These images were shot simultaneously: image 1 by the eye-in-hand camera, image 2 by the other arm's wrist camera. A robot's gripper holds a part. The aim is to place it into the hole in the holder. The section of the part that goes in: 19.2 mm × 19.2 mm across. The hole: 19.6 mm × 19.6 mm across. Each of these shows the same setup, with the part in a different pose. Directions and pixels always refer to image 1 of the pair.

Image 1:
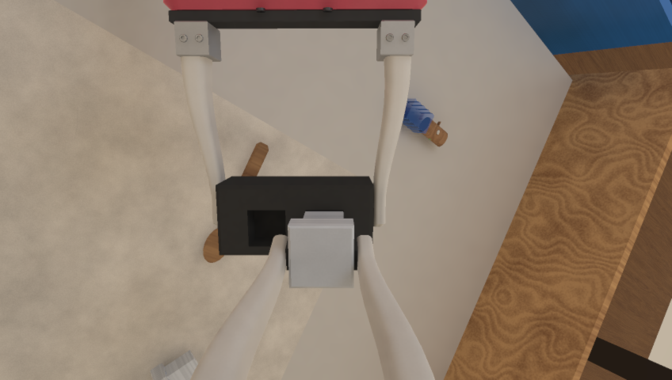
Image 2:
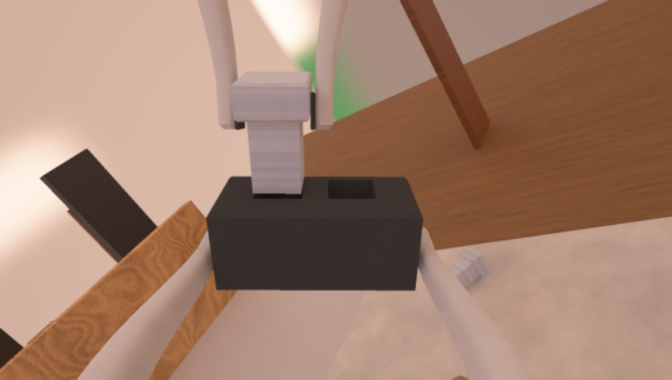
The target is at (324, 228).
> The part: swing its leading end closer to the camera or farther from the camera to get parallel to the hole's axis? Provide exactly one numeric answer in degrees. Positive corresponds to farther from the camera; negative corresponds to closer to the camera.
0
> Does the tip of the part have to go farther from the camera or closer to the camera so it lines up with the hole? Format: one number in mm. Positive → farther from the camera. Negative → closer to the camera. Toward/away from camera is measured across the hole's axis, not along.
0.0
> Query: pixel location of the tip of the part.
(324, 229)

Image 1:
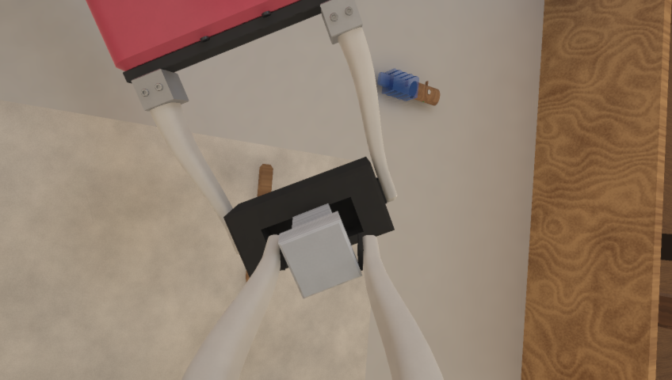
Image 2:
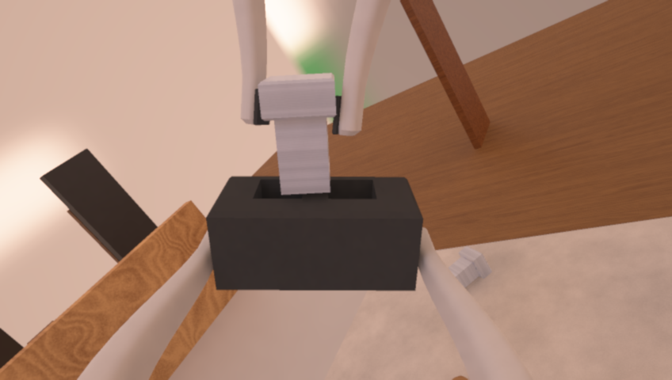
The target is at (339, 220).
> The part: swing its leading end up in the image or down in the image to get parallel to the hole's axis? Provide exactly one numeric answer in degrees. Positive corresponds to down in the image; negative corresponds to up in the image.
3
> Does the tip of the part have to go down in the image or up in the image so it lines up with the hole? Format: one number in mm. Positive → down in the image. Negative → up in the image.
-2.7
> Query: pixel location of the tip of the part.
(317, 226)

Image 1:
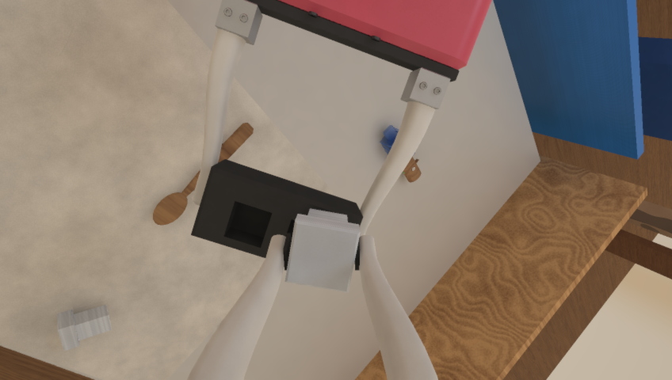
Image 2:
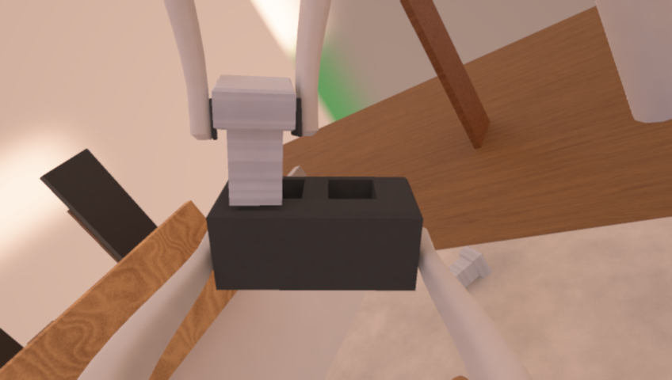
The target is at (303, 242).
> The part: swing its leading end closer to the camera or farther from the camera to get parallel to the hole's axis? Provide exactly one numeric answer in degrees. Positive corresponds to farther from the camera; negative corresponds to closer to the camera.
-1
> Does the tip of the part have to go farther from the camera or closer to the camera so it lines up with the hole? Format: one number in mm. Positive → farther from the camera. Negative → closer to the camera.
7.2
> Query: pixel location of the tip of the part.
(325, 229)

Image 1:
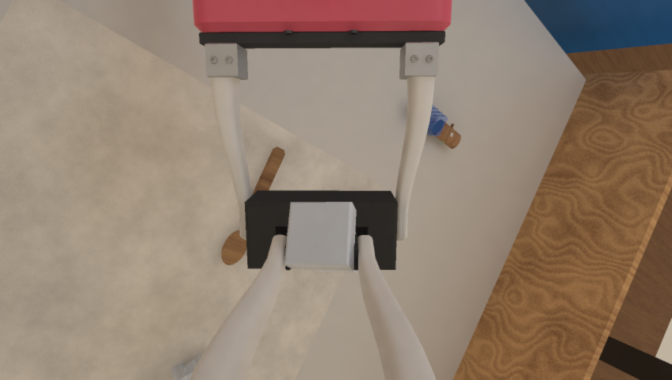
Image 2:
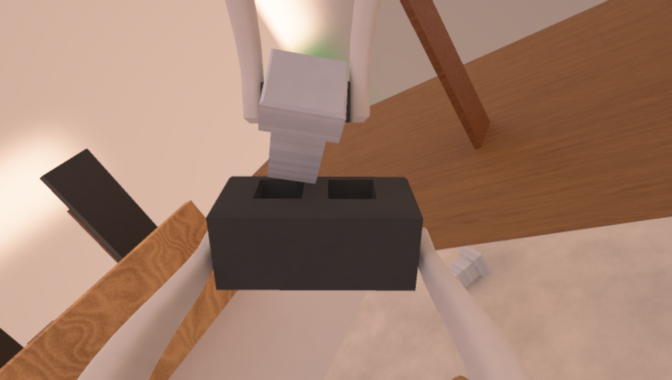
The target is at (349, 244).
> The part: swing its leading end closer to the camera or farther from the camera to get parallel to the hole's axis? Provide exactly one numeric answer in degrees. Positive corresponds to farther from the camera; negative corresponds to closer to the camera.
-31
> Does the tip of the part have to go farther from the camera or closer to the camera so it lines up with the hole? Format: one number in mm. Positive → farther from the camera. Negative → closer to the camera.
-1.1
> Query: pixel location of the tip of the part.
(337, 253)
